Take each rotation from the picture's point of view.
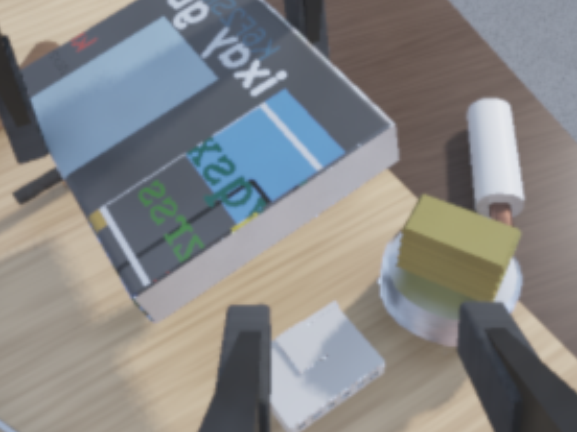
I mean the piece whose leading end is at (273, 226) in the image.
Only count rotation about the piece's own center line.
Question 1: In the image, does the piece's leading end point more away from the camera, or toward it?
toward
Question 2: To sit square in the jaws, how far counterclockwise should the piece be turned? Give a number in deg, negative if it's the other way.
-14.2
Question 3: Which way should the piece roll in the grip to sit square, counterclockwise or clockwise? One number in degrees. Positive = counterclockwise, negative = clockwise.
-14.2
